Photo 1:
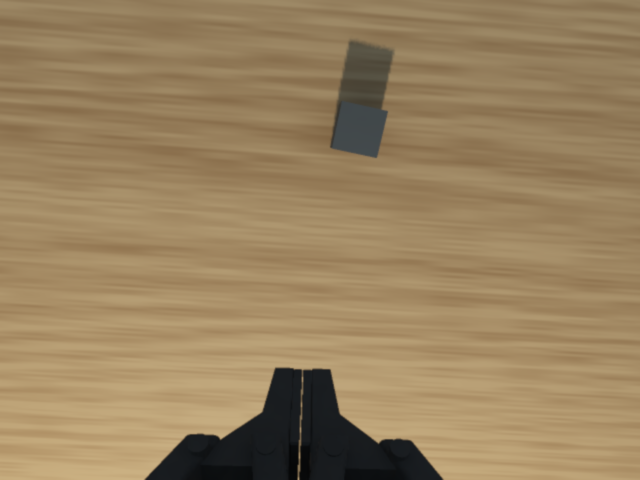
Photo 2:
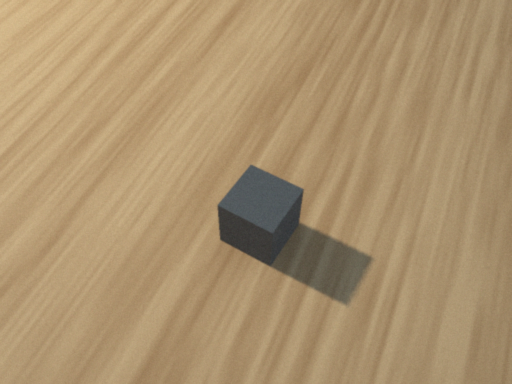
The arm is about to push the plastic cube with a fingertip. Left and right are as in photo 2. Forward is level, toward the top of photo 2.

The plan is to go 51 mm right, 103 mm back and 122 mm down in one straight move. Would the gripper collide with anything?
No
